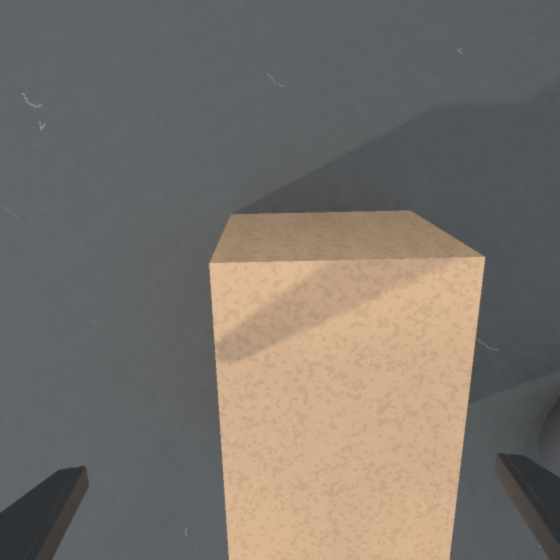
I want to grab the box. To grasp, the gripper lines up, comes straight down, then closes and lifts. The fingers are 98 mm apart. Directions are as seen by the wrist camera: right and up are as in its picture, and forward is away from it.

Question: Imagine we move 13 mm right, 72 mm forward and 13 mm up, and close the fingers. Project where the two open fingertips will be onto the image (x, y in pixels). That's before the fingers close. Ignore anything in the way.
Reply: (196, 365) and (446, 358)

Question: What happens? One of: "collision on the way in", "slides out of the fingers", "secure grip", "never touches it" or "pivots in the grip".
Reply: secure grip

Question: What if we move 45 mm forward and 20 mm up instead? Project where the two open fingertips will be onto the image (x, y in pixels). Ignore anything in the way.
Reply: (142, 360) and (434, 351)

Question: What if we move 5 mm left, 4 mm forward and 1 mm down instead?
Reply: (72, 472) and (466, 460)

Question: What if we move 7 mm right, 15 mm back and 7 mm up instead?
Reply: (92, 469) and (557, 455)
